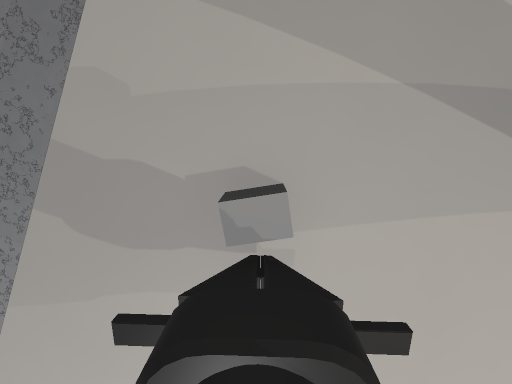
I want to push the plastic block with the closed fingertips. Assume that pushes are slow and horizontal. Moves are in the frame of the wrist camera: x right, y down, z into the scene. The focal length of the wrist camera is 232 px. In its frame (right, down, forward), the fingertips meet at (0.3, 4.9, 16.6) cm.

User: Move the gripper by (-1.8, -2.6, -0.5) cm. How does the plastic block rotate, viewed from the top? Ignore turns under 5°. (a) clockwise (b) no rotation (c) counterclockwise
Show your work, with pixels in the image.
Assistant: The push goes from (260, 260) to (235, 225).
In the image, it goes mostly up.
The center of mass is at (256, 212).
The push's line passes left of the center of mass.
Pushing up, left of the center of mass, turns it clockwise.
Answer: a

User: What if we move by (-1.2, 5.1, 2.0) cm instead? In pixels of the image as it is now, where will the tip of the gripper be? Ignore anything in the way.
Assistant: (244, 316)
